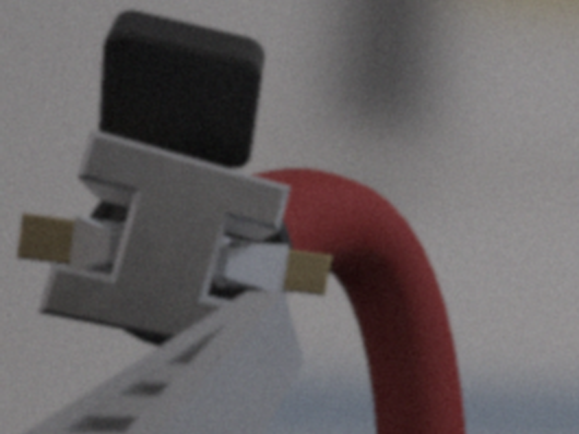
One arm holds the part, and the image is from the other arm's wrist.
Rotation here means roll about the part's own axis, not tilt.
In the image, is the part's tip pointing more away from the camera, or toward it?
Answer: Toward
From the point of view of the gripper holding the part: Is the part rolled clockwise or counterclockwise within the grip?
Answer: Counterclockwise
